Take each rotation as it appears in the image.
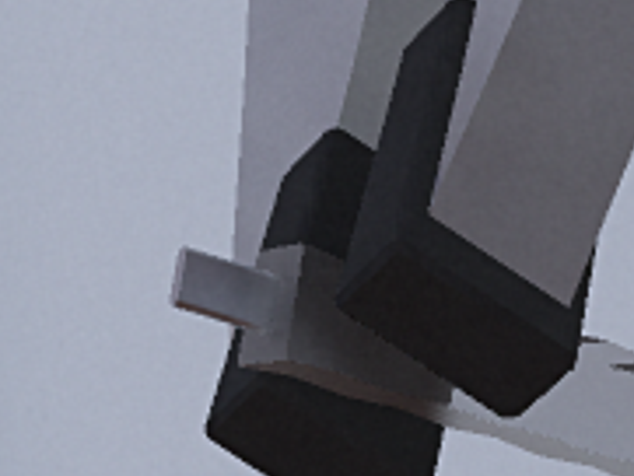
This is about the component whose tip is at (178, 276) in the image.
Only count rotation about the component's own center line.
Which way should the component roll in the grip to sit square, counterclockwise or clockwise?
counterclockwise

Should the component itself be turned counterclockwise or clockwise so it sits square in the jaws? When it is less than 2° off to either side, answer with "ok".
counterclockwise
